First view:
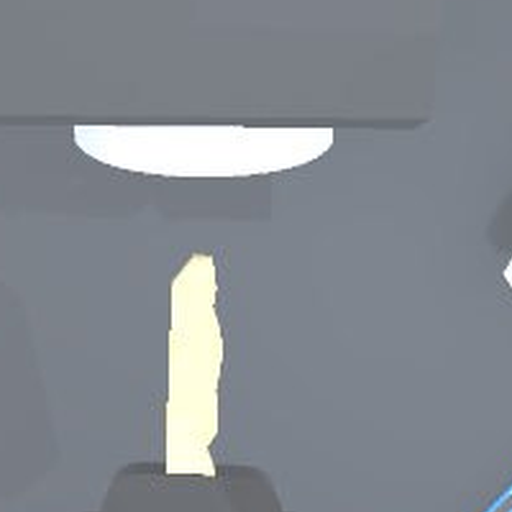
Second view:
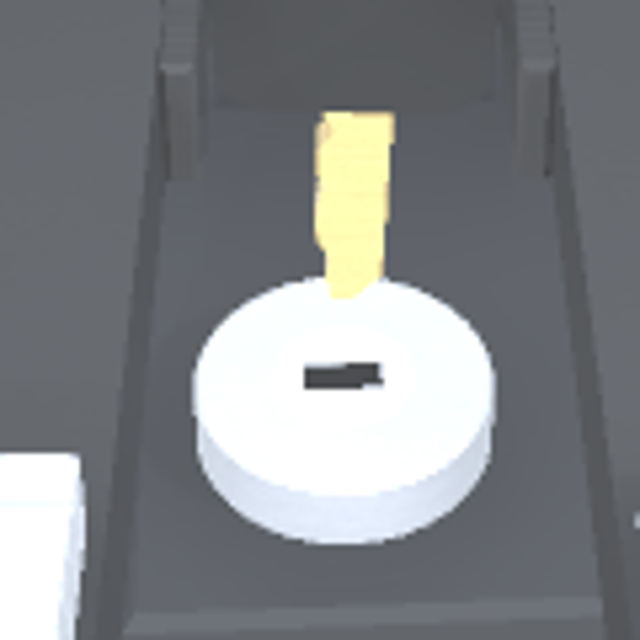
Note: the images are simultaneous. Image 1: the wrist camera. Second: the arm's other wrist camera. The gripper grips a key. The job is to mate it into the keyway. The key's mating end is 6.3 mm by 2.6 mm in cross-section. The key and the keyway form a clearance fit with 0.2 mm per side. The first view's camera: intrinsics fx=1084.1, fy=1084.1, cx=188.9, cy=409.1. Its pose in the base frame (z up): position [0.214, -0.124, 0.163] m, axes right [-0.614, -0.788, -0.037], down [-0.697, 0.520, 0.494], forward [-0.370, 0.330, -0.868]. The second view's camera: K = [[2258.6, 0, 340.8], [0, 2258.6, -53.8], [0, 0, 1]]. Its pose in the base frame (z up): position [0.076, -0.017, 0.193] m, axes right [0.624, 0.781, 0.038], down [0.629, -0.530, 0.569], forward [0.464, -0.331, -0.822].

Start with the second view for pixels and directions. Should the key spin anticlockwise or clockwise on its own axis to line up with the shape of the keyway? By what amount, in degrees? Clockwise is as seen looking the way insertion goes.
anticlockwise, 2°

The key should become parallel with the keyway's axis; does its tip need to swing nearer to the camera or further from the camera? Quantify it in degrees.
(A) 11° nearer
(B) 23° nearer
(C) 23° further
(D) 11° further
A

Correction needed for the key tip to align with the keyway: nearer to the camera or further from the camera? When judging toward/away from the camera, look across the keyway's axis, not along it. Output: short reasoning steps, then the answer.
The second view: tip at (341, 285), keyway at (343, 376)
The first view: tip at (203, 257), keyway at (203, 138)
Let g be the gap along the axis, d the offset away from the second view's camera, and s the offset to the right in the second view
s ≈ 0.0 mm
In the second view it looks 7.5 mm out along the axis: 0.7 g + 0.71 d = 7.5
In the first view it looks 12.3 mm out along the axis: 0.96 g - 0.27 d = 12.3
Solving: g = 12.4 mm, d = -1.6 mm
Answer: further

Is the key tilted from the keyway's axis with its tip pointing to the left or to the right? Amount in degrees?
left, 2°
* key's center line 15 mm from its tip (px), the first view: (197, 391)
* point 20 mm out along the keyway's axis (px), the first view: (202, 316)
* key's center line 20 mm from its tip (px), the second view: (349, 132)
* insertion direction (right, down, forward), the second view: [0.01, 0.82, 0.57]
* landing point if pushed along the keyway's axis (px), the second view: (343, 389)
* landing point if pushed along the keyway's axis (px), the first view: (203, 143)

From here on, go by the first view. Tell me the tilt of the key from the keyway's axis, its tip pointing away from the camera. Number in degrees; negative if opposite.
11
